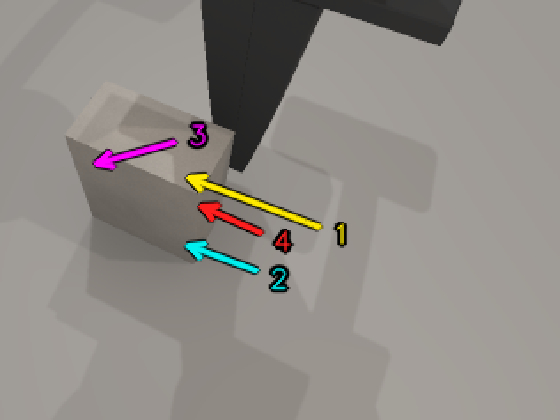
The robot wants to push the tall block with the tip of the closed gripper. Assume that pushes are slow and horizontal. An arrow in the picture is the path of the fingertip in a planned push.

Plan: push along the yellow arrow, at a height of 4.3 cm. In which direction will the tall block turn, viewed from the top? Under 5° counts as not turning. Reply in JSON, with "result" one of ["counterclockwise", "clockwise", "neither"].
{"result": "neither"}
